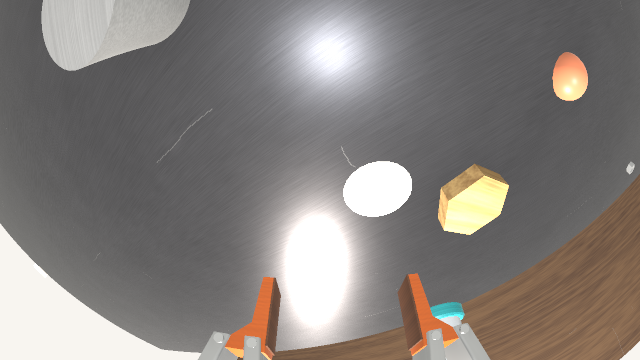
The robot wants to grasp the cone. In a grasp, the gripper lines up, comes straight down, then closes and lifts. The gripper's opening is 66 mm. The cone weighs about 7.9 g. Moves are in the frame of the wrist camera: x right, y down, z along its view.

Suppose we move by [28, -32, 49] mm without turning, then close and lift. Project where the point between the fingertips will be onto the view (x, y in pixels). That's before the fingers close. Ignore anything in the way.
[375, 215]

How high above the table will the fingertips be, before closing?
7 mm

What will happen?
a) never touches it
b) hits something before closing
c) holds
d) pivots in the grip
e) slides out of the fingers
e
